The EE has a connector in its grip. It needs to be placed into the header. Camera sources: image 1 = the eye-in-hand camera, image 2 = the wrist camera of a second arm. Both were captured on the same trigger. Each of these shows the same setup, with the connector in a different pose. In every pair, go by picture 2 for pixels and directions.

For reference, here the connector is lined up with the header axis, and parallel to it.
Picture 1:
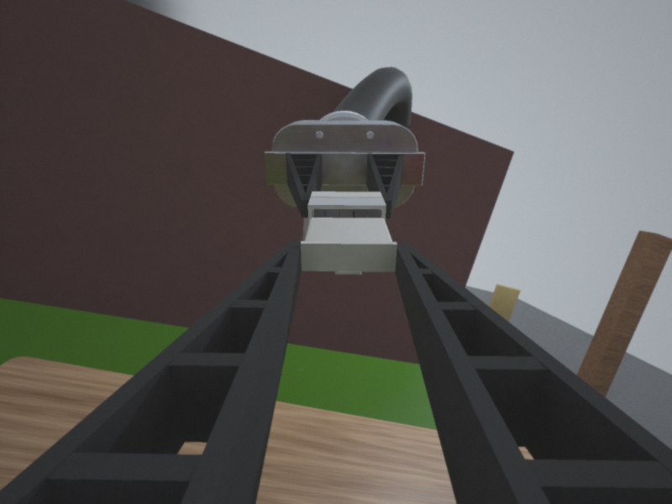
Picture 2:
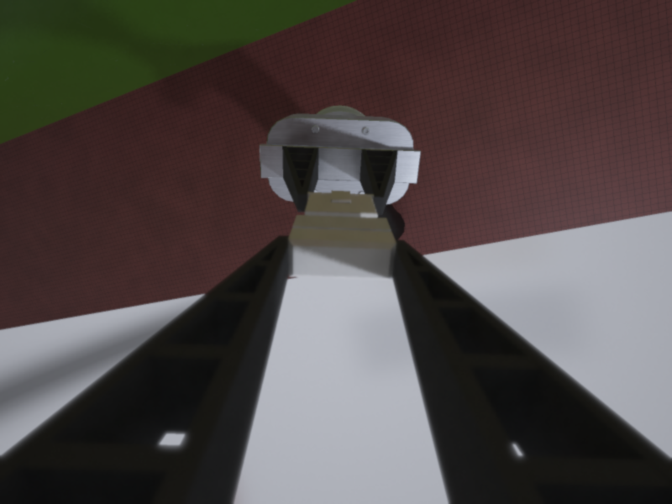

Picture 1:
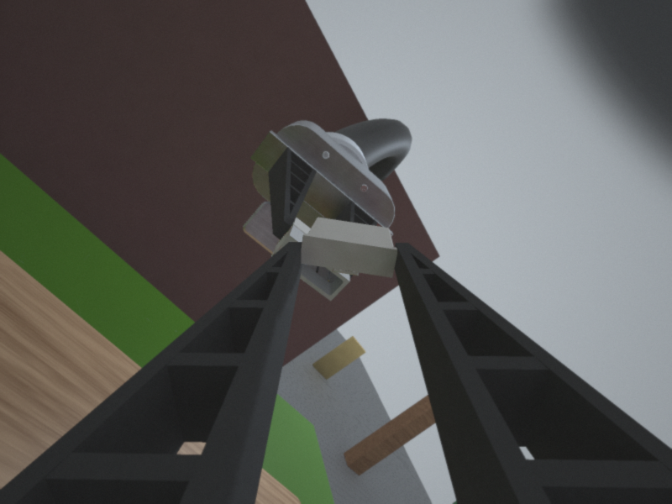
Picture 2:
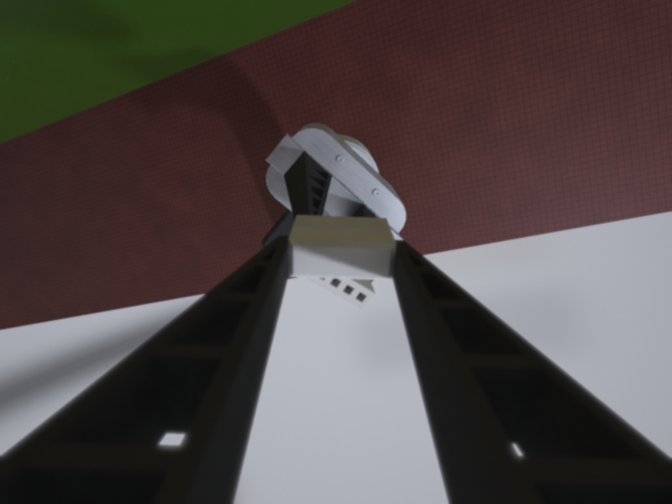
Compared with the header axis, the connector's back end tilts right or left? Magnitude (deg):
6 degrees left
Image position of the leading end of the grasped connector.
(342, 286)
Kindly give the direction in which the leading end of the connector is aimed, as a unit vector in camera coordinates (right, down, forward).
[0.10, 0.38, -0.92]

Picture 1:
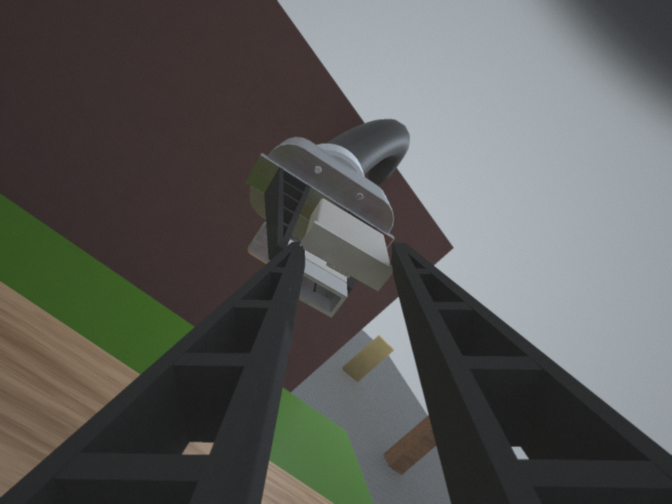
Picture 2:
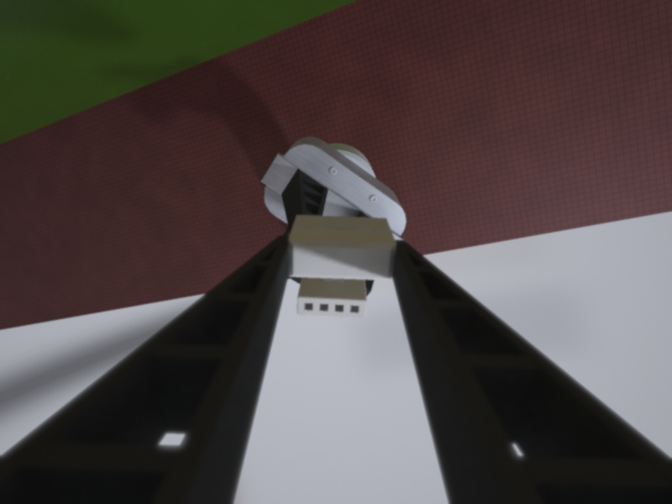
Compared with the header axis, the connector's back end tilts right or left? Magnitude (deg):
1 degree right
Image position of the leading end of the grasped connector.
(331, 307)
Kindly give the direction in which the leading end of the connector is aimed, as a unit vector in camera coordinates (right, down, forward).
[-0.02, 0.44, -0.90]
